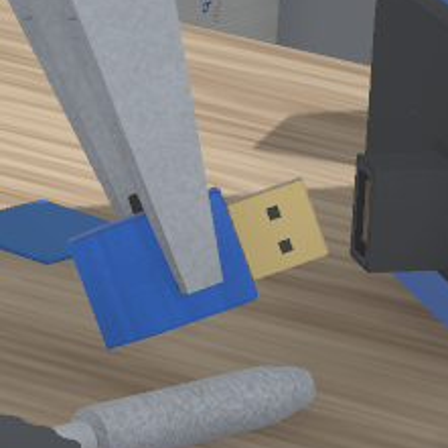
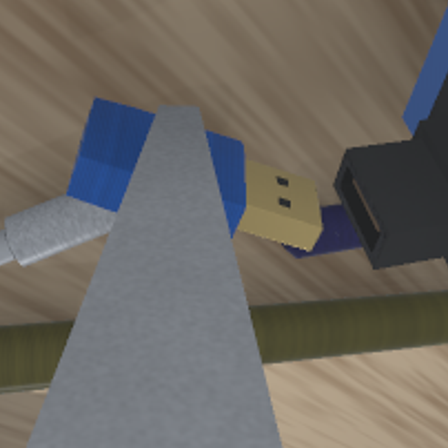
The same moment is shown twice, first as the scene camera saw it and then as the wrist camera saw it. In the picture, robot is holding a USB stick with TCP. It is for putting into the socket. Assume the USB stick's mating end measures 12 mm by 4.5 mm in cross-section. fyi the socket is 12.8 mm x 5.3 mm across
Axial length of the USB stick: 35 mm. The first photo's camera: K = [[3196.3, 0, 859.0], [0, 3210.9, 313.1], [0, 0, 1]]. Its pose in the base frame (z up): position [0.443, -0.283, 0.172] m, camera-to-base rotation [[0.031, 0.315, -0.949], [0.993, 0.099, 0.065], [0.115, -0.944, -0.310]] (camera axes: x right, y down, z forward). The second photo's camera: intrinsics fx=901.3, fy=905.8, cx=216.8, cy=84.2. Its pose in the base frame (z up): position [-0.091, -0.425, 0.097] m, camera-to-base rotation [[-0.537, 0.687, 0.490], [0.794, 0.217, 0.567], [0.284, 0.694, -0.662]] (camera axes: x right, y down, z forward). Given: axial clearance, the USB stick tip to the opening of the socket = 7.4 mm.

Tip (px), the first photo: (315, 215)
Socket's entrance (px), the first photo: (362, 213)
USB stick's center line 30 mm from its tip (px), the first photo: (123, 282)
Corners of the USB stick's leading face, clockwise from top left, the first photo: (301, 176), (302, 179), (329, 254), (328, 250)
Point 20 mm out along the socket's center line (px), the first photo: (234, 217)
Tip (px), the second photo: (313, 215)
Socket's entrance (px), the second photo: (359, 208)
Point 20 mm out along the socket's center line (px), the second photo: (233, 228)
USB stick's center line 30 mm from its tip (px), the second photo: (117, 155)
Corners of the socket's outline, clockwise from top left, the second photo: (347, 164), (381, 232), (372, 253), (339, 186)
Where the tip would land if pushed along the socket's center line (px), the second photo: (359, 207)
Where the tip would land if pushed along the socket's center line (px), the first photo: (362, 213)

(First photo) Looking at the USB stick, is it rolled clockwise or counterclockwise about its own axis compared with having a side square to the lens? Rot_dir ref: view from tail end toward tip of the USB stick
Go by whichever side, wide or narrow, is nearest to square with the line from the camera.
Clockwise

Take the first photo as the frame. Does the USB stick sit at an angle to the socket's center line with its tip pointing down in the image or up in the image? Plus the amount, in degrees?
Up, 17.4 degrees

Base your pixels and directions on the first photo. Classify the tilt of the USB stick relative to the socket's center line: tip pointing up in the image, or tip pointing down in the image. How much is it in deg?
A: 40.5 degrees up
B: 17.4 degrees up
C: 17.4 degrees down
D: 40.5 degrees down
B

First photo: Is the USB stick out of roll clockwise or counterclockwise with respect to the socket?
Counterclockwise

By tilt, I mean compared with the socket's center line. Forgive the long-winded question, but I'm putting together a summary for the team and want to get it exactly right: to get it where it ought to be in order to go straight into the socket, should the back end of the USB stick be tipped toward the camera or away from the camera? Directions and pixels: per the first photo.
Toward

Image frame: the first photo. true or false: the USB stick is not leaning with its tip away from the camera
true

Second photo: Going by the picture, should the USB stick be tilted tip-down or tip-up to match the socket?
tip-up

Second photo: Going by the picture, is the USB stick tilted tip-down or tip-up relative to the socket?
tip-down
